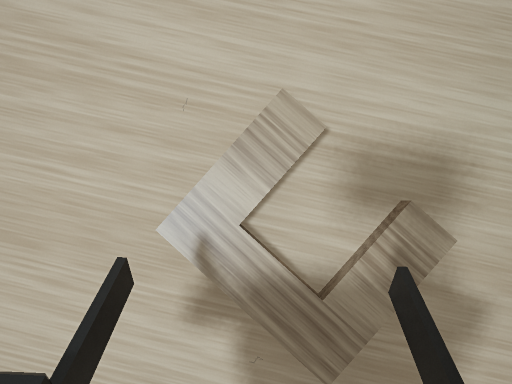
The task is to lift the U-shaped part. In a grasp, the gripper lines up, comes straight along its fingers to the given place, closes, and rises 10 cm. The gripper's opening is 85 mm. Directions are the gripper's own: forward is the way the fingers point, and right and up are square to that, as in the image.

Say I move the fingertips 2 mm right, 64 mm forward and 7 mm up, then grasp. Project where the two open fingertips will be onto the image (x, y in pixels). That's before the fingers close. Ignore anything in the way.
(180, 160) and (357, 165)

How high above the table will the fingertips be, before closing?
11 mm

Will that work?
No.

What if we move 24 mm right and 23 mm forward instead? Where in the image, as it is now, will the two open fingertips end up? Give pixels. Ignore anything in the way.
(214, 227) and (437, 234)

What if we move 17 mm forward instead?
(147, 235) and (377, 243)
